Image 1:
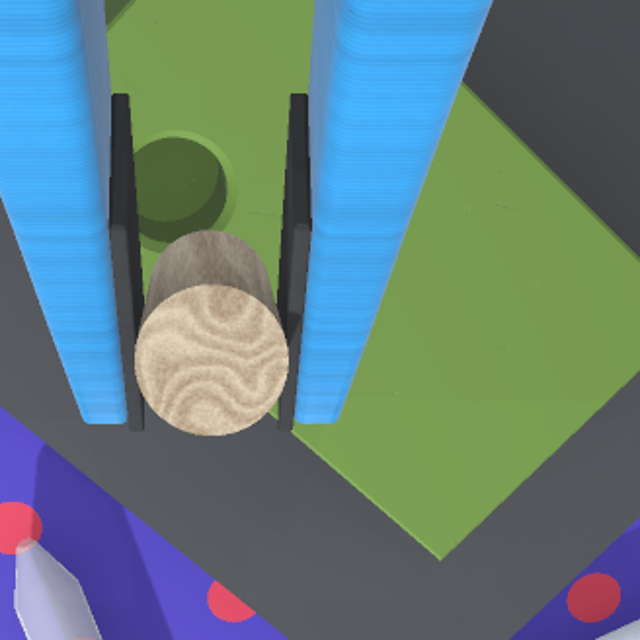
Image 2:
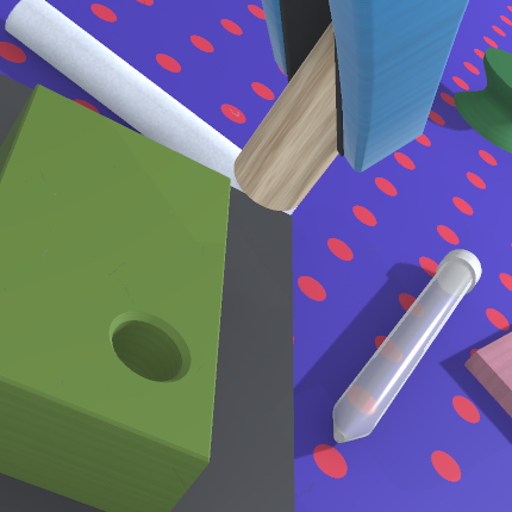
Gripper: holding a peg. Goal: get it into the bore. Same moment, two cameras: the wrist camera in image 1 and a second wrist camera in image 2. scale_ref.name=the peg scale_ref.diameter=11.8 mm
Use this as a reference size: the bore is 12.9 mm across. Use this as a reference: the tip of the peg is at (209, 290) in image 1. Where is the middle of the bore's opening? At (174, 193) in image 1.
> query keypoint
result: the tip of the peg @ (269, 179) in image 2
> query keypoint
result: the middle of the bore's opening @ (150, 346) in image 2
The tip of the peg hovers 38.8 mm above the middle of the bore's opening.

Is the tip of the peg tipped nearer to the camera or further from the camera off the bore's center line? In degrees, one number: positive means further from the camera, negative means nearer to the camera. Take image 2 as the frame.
12
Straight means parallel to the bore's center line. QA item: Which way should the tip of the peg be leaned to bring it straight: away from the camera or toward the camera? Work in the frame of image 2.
The tip should be leaned 12° toward the camera.
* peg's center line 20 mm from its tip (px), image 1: (210, 321)
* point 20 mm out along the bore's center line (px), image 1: (190, 241)
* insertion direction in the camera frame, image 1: [-0.12, -0.37, 0.92]
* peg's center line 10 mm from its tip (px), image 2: (300, 137)
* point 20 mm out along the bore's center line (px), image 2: (210, 263)
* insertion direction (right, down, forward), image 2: [-0.55, 0.73, 0.40]
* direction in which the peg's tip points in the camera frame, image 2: [-0.50, 0.65, 0.58]
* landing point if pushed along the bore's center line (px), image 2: (148, 346)
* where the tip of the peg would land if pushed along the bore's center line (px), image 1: (174, 188)
